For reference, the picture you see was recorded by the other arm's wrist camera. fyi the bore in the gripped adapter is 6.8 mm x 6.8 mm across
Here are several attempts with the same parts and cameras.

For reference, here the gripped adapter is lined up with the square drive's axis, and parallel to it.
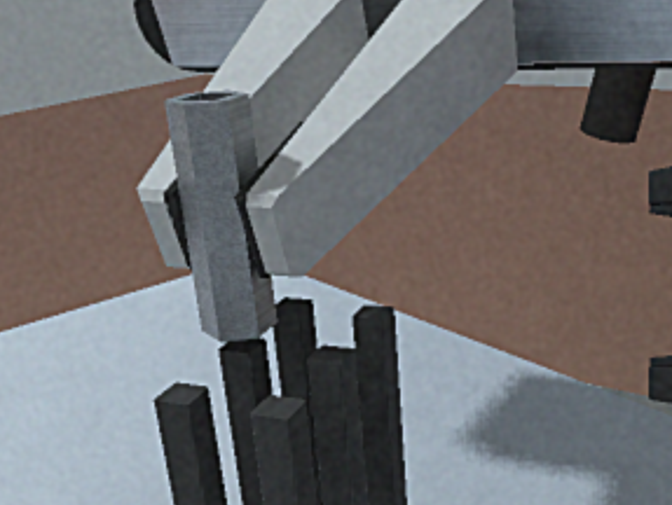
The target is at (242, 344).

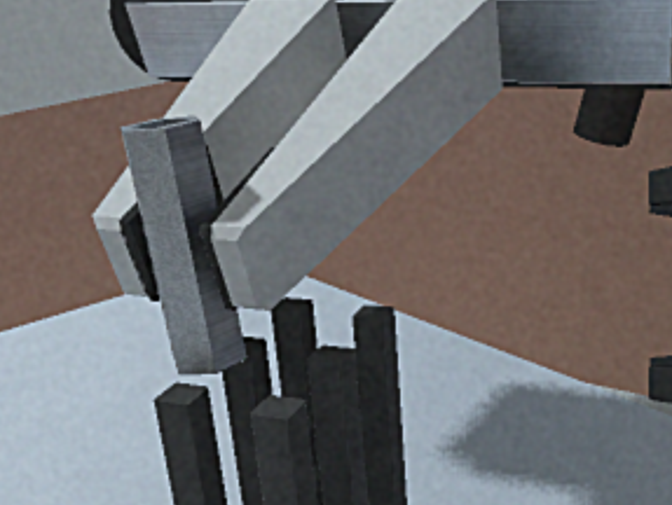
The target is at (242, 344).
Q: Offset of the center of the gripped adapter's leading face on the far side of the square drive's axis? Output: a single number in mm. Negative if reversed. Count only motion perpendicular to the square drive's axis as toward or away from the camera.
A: -6.1
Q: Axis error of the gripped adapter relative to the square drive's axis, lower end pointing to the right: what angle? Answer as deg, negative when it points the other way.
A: 2.6
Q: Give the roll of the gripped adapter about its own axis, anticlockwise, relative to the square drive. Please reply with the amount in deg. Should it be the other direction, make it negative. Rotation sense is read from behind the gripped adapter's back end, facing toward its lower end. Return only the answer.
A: -18.8
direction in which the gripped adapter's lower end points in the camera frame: [0.11, 0.92, 0.37]

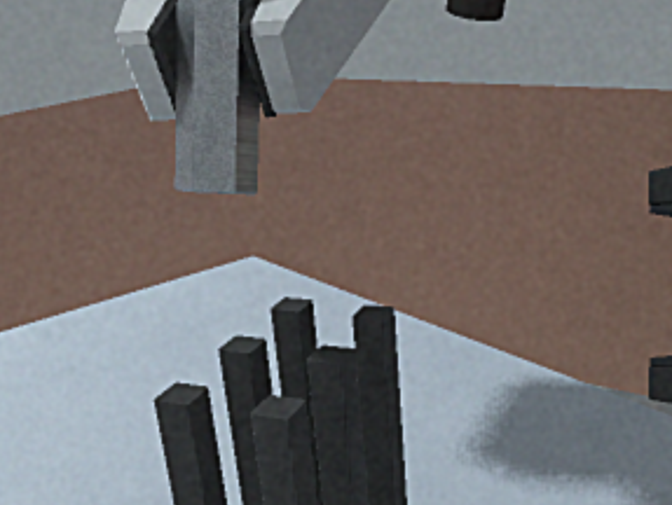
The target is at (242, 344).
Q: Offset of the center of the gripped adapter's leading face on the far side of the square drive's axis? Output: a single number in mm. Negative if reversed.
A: -1.3
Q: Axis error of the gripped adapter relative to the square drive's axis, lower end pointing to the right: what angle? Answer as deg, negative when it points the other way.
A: -9.3
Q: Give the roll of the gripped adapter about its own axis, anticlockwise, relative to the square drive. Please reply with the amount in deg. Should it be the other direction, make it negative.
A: -2.2
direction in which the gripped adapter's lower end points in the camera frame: [-0.06, 0.99, 0.16]
